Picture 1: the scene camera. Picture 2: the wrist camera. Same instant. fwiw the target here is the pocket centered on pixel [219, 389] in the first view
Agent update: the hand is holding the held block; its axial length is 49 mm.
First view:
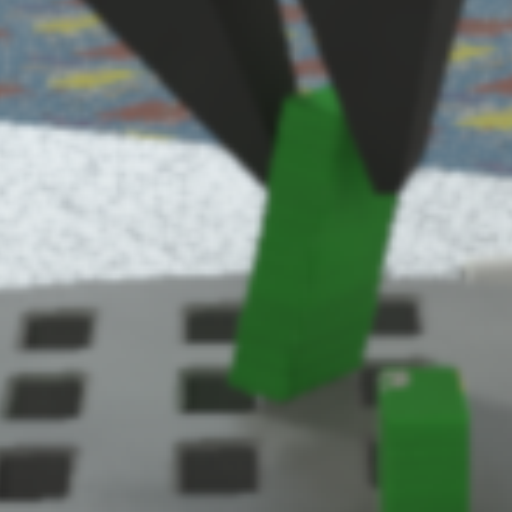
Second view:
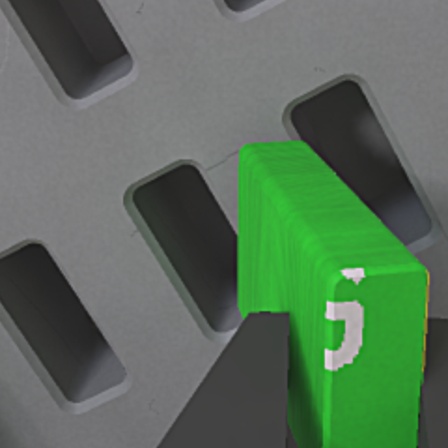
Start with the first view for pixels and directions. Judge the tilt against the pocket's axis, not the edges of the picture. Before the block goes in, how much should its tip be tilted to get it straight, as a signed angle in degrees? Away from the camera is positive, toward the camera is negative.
-5°

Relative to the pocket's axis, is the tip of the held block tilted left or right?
Left

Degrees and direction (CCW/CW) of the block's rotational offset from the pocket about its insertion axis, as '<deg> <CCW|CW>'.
29 CW
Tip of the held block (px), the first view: (295, 376)
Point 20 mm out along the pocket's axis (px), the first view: (217, 271)
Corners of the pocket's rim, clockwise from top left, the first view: (184, 368), (256, 365), (257, 410), (181, 413)
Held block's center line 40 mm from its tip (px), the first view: (345, 145)
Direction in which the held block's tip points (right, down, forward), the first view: [-0.13, 0.86, 0.49]
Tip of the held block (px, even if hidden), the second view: (272, 227)
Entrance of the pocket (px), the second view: (204, 254)
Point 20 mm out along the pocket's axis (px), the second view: (195, 315)
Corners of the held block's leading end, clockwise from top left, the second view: (241, 146), (304, 142), (301, 304), (241, 310)
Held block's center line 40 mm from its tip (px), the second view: (351, 353)
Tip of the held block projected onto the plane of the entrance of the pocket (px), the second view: (272, 223)
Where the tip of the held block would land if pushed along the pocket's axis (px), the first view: (295, 386)
